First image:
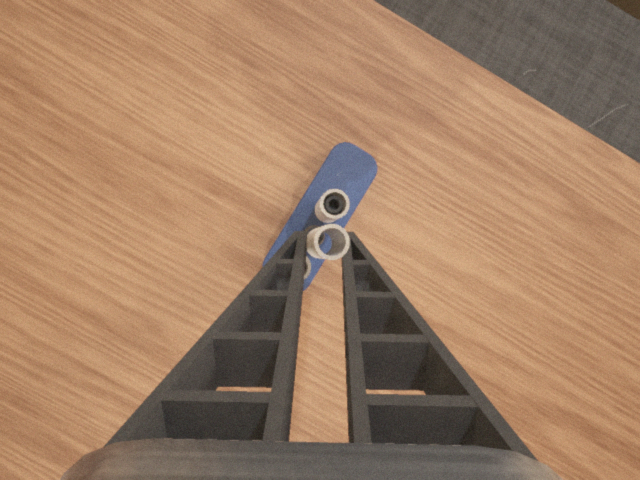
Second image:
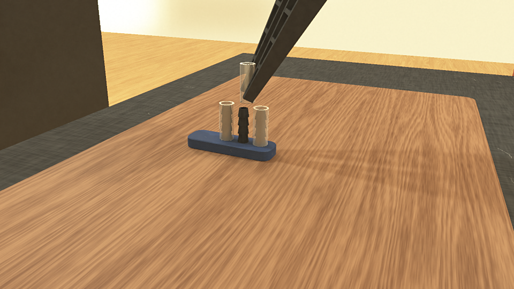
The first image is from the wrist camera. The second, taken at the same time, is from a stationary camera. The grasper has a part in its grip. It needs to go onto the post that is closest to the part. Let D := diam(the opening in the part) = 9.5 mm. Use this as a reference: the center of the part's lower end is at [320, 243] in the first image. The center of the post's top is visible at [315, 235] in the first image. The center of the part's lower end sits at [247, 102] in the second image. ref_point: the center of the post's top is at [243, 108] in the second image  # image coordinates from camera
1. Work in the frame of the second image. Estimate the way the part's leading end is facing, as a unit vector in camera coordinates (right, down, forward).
[-0.01, 0.95, 0.31]
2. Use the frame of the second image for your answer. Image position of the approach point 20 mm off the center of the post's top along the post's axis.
[243, 83]
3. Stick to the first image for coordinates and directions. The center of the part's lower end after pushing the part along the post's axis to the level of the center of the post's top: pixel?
[319, 243]
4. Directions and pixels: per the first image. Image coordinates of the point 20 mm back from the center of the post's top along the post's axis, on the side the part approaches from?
[319, 233]
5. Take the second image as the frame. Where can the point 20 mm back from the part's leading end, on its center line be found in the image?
[247, 77]
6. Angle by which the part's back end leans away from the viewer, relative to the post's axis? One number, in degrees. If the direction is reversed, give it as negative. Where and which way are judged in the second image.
3
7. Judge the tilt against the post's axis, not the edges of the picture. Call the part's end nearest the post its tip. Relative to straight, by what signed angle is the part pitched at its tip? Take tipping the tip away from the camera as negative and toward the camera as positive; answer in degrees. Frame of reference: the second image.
+3°
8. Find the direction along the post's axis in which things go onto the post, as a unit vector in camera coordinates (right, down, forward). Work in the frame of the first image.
[-0.07, 0.03, 1.00]
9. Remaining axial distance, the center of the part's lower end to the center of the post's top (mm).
4.5 mm
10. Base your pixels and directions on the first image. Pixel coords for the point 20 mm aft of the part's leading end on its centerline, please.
[327, 242]
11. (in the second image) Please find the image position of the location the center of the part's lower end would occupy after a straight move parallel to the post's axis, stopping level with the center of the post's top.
[247, 107]
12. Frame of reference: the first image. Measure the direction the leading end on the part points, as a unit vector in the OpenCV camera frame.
[-0.12, 0.03, 0.99]
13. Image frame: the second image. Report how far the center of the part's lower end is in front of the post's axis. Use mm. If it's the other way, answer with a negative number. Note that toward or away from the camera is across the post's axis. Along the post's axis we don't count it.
-2.0
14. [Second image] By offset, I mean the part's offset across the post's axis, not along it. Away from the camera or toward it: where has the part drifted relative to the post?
Away from it
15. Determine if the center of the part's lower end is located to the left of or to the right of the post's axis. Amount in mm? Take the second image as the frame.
3.0 mm right
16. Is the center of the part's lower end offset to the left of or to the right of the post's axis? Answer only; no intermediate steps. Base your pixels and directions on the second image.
right
